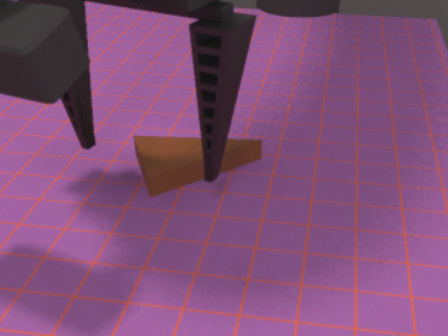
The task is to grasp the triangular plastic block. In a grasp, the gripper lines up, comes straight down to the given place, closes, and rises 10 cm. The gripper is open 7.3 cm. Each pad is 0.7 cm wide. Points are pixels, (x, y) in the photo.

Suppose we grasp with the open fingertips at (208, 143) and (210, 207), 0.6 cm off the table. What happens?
It's held firmly, and lifts cleanly.
